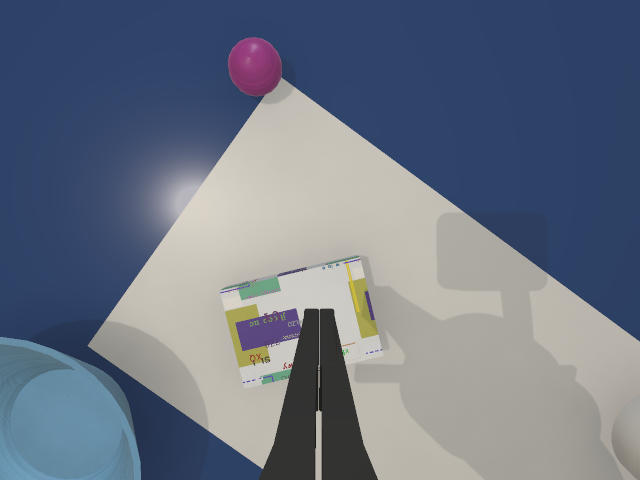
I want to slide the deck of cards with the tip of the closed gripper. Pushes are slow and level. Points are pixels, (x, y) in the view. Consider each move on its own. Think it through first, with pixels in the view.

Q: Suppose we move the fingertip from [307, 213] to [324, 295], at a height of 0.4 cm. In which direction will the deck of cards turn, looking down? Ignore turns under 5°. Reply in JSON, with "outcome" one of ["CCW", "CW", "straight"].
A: Center of mass: [302, 319]
Looking along the push, its line passes 1.6 cm left of the center of mass.
Pushing on the left turns it clockwise.
Answer: {"outcome": "CW"}

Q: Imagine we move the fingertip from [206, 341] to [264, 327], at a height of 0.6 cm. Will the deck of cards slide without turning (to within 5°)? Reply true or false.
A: Center of mass: [302, 319]
The line of the push goes through the center of mass.
That leaves almost no lever to turn it.
Answer: true

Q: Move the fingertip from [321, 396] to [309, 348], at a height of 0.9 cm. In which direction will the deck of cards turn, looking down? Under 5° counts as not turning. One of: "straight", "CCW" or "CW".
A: Center of mass: [302, 319]
The line of the push goes through the center of mass.
That leaves almost no lever to turn it.
Answer: straight

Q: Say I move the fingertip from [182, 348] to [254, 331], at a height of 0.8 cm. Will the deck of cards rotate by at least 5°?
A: Center of mass: [302, 319]
The line of the push goes through the center of mass.
That leaves almost no lever to turn it.
Answer: No.
